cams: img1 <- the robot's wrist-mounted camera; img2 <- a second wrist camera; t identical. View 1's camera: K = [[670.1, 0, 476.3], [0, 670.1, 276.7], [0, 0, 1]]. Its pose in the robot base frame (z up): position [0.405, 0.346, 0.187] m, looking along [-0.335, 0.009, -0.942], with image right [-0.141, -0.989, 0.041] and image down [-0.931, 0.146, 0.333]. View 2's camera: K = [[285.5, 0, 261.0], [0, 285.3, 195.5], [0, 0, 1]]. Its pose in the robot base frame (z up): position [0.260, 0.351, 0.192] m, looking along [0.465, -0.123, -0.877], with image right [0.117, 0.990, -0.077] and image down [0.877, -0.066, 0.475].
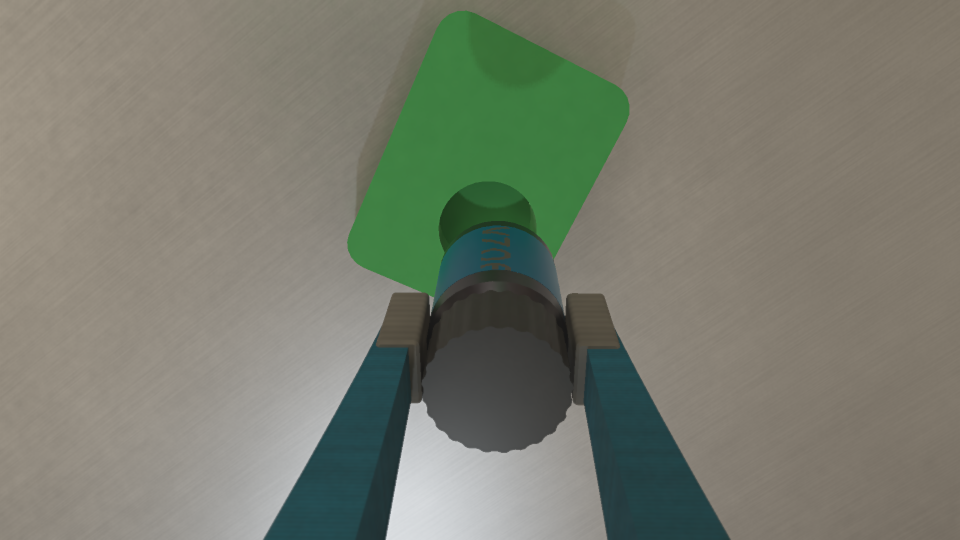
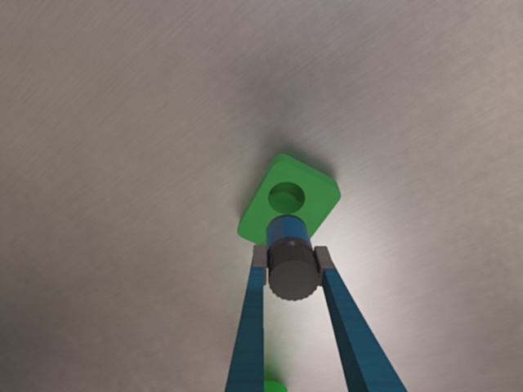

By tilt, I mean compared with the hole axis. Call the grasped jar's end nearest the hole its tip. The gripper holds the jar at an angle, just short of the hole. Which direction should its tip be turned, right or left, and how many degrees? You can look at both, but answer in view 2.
Right, 4 degrees
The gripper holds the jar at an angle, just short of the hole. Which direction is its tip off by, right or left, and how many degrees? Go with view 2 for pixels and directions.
Left, 4 degrees
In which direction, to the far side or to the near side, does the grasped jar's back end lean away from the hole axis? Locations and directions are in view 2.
near side
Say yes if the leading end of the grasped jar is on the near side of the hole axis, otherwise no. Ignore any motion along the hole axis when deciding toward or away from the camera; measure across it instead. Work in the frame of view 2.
no
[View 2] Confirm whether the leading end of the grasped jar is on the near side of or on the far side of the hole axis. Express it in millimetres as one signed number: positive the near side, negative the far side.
-1.3
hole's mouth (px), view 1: [487, 229]
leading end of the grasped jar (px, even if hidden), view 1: [497, 271]
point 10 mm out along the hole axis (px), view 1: [489, 240]
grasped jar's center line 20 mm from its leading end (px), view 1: [497, 316]
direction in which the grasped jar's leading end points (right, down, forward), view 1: [0.03, -0.42, 0.91]
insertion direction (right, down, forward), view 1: [-0.04, -0.33, 0.94]
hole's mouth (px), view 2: [286, 198]
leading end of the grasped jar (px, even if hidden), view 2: [286, 231]
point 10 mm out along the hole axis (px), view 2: [286, 205]
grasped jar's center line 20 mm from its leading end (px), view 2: [289, 250]
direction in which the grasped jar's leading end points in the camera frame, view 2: [0.00, -0.39, 0.92]
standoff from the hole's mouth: 37.6 mm
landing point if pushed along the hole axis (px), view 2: [286, 200]
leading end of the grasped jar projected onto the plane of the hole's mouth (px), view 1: [487, 225]
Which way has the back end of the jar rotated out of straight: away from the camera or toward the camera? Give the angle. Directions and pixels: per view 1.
Away from the camera, 5°
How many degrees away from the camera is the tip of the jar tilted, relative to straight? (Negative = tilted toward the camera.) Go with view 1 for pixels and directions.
-5°
